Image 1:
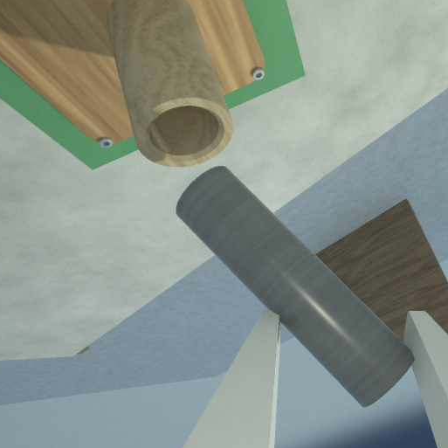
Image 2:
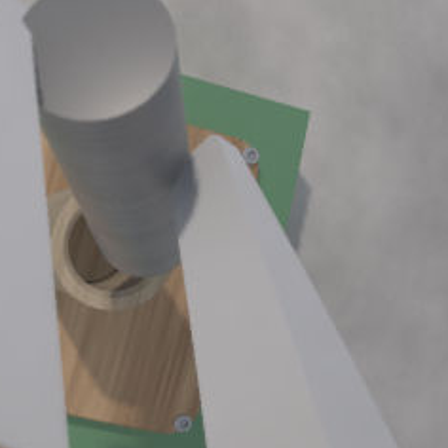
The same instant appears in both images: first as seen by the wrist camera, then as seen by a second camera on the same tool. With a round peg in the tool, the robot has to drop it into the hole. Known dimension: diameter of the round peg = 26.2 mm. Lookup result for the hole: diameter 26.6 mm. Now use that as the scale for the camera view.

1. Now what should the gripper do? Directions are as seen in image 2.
Tilt the round peg's back end 19° right and 18° toward the bottom of the picture, pivoting on its tip. Shift the round peg 3.0 mm left and 5.2 mm toward the bottom of the picture. Then slide it straight in.
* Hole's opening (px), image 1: (186, 135)
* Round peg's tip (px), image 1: (203, 192)
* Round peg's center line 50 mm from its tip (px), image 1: (295, 286)
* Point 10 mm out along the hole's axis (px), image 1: (192, 156)
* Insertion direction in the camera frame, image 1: [-0.32, -0.89, 0.32]
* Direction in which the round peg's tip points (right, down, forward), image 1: [-0.70, -0.71, 0.12]
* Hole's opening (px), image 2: (115, 245)
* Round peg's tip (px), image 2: (146, 228)
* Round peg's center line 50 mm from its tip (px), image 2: (125, 156)
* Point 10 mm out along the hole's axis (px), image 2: (123, 247)
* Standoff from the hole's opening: 22.5 mm
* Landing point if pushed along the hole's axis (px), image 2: (125, 227)
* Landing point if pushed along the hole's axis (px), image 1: (189, 145)
